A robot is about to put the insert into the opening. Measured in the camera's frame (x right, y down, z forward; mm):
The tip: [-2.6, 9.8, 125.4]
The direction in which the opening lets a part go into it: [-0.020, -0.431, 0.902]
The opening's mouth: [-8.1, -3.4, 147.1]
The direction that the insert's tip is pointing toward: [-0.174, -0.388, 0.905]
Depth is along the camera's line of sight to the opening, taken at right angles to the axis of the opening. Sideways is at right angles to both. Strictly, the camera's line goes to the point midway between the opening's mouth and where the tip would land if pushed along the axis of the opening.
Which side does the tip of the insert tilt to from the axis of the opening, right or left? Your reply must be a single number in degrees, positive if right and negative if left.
-9
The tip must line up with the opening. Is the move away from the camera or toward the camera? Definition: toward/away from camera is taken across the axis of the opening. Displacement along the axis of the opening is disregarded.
Toward
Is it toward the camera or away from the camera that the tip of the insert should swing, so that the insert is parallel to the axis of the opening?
Toward
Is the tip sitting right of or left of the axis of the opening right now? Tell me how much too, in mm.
Right, 5 mm
